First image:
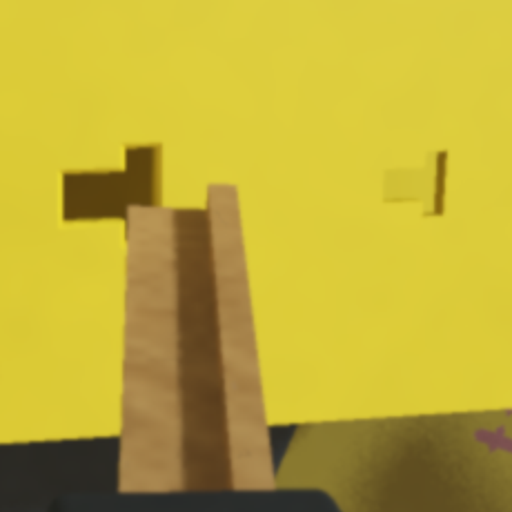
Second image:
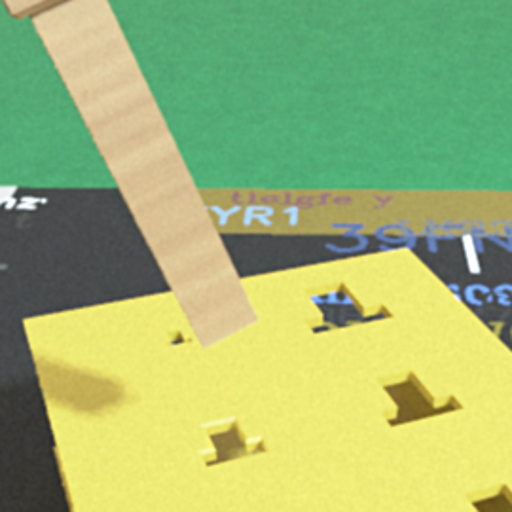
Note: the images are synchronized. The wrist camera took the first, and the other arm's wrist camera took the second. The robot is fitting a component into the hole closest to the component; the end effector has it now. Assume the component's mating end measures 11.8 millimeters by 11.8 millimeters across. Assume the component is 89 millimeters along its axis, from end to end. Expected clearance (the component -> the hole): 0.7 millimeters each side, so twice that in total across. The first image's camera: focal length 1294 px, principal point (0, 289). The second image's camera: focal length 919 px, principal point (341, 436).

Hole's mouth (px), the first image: (110, 197)
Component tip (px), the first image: (179, 229)
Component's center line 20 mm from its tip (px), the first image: (183, 324)
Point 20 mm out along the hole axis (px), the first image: (148, 224)
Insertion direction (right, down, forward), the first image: [-0.15, -0.23, 0.96]
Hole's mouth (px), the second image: (227, 439)
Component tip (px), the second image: (224, 326)
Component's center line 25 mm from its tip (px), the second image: (165, 208)
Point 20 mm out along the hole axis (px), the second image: (221, 361)
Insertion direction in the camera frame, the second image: [-0.01, 0.78, 0.62]
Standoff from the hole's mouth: 29 mm
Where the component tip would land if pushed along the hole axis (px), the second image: (233, 441)
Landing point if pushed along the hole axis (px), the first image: (119, 190)
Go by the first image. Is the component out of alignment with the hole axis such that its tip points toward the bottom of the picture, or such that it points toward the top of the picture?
Up
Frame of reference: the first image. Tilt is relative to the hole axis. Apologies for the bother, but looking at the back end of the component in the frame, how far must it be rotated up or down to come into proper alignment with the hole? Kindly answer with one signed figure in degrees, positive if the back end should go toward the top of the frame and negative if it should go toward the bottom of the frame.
+18°
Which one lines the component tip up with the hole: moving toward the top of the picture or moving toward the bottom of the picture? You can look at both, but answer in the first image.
Down
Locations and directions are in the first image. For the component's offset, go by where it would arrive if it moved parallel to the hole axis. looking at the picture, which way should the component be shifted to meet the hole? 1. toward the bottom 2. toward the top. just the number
1
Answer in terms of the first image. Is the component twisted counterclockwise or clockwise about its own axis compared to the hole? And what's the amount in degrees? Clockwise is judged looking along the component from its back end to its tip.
0°
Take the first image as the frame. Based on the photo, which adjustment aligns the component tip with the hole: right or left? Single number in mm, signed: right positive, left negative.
-1
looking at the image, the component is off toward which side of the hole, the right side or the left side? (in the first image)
the right side
